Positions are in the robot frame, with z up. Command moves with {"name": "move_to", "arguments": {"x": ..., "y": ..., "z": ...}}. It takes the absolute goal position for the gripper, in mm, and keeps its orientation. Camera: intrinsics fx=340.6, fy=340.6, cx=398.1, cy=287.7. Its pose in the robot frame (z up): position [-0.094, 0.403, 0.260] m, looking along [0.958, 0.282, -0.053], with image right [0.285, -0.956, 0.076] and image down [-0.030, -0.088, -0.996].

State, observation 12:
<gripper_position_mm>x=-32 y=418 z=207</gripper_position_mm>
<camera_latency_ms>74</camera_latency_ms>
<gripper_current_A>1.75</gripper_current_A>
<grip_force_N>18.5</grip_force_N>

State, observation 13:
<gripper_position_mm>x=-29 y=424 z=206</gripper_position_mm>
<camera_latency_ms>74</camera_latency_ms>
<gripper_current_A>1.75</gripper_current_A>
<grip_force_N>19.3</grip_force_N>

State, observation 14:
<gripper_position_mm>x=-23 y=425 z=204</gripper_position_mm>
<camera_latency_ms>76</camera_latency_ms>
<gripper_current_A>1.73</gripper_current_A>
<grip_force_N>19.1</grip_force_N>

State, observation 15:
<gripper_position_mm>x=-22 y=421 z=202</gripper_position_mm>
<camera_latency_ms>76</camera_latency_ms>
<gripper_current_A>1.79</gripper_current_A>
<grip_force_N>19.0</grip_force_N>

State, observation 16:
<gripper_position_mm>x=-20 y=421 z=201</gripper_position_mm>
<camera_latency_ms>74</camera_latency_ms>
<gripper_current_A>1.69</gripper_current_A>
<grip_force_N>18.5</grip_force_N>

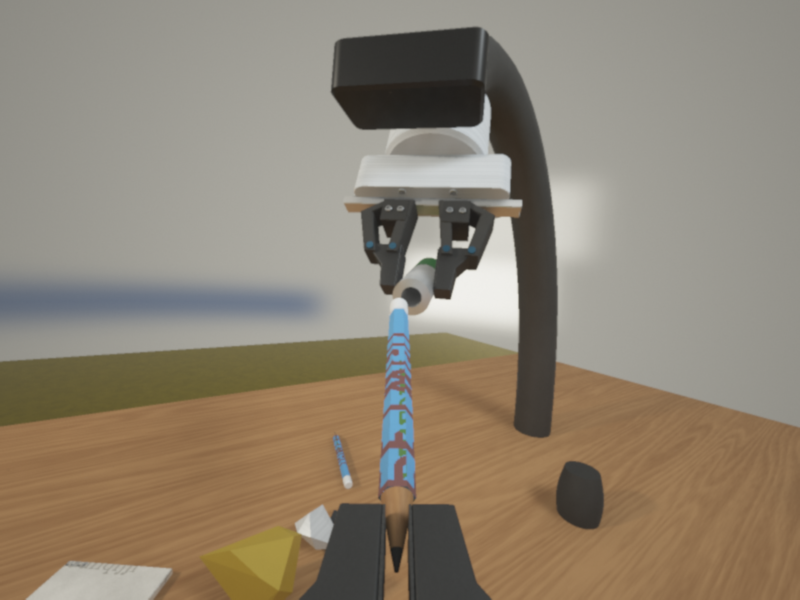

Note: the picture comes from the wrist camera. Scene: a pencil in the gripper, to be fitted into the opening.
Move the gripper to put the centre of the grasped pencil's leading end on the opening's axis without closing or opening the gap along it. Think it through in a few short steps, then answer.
Now at x=-20 y=421 z=201
Move by x=0 y=-5 z=2
x: -20 + 0 = -20
y: 421 - 5 = 416
z: 201 + 2 = 203
So: {"name": "move_to", "arguments": {"x": -20, "y": 416, "z": 203}}
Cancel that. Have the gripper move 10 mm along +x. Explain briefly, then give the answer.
Now at x=-20 y=421 z=201
Move by x=10 y=0 z=0
x: -20 + 10 = -10
y: 421 + 0 = 421
z: 201 + 0 = 201
So: {"name": "move_to", "arguments": {"x": -10, "y": 421, "z": 201}}
